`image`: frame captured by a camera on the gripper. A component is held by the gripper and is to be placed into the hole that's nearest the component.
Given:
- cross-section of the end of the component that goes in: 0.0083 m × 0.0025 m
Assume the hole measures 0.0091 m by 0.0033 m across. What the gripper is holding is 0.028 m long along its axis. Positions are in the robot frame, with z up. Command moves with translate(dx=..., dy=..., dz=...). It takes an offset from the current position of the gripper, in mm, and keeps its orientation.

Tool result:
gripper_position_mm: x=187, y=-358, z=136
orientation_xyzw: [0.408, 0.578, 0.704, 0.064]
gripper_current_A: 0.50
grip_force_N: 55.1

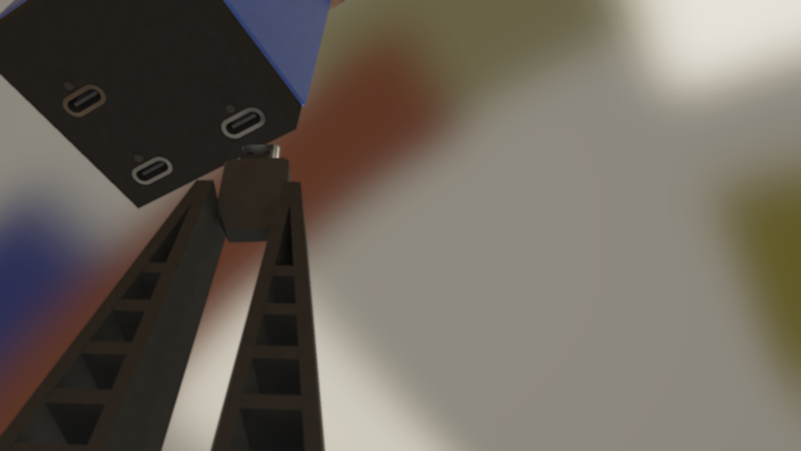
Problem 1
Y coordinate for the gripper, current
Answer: -358
